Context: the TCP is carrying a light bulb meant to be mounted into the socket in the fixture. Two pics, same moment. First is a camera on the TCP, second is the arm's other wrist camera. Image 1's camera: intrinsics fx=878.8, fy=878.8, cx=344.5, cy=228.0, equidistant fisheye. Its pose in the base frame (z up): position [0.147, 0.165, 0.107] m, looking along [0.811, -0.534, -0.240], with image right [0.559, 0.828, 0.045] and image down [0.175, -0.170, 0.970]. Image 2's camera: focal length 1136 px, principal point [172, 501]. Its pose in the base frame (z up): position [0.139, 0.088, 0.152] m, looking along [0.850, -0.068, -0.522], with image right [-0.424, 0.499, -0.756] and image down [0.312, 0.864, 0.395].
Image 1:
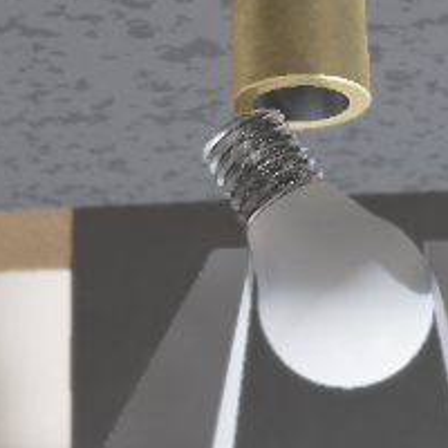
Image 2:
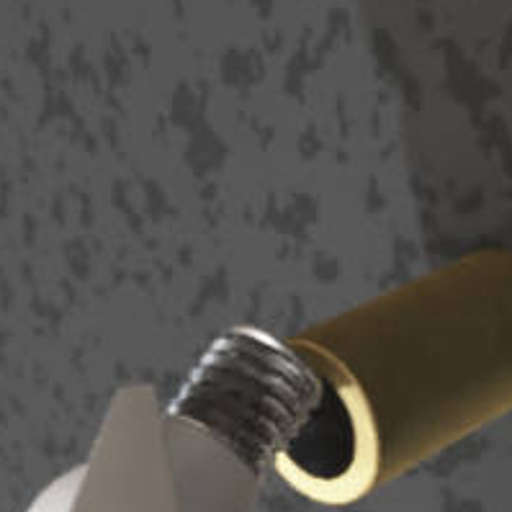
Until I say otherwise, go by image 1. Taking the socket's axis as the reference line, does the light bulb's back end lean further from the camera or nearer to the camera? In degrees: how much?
nearer, 4 deg

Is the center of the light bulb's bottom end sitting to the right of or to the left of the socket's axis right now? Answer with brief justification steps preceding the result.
Leading end at [240, 134], socket at [301, 104]
Gap along the axis ≈ 5.0 mm
Pushed straight in, it lands at [240, 108]
Its miss has a component of 60.7 px to the left
Scale that way ≈ 5.45 px/mm
Offset = 60.7 / 5.45 = 11.1 mm
Answer: left

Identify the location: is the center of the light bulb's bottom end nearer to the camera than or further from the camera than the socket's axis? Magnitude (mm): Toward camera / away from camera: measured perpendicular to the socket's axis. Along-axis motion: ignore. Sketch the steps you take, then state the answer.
Image 1: leading end at [240, 134], socket at [301, 104]
Image 2: leading end at [273, 362], socket at [310, 424]
Let g be the gap along the axis, d the offset away from image 1's camera, and s the offset to the right in image 1
s ≈ -11.1 mm
In image 1 it looks 4.9 mm out along the axis: 0.93 g + 0.38 d + 0.01 s = 4.9
In image 2 it looks -10.0 mm across the axis (down is positive): -0.55 d + 0.84 s = -10.0
Solving: g = 4.9 mm, d = 1.2 mm
Answer: further, 1.2 mm

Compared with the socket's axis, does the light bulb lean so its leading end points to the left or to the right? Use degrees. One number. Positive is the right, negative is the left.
-30

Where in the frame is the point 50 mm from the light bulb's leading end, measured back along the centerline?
[390, 367]

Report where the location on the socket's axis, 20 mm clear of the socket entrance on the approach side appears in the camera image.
[304, 210]

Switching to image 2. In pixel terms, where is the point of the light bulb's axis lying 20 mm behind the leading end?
[194, 475]

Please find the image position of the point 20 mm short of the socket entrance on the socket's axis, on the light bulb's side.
[208, 476]

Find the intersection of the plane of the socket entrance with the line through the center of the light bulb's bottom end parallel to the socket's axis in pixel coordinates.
[298, 351]
